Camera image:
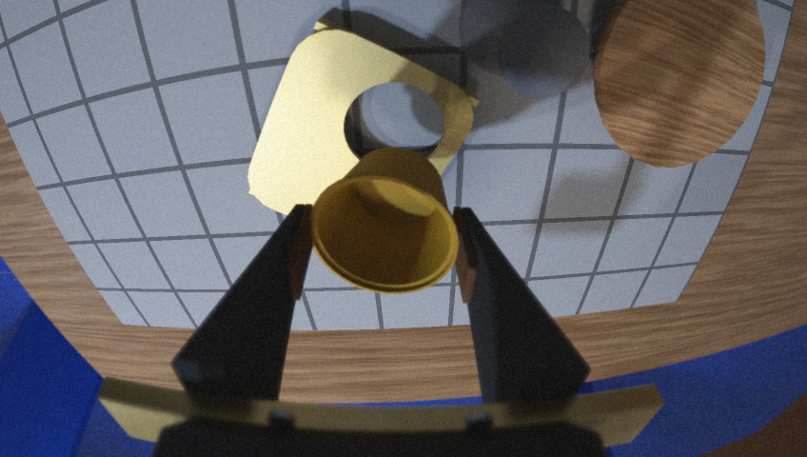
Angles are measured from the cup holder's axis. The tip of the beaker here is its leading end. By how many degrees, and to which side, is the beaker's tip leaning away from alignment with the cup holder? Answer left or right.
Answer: 10 degrees, right

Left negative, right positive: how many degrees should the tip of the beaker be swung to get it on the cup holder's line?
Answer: -10°

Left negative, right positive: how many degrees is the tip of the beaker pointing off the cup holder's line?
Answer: 10°

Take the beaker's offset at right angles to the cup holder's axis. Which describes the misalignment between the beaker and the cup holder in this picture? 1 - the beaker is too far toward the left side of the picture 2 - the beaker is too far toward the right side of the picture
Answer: 2

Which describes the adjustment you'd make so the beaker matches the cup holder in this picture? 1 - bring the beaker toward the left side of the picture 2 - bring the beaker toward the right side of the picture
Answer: 1

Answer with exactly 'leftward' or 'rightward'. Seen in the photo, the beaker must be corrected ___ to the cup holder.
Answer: leftward

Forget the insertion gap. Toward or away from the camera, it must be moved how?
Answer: Toward the camera
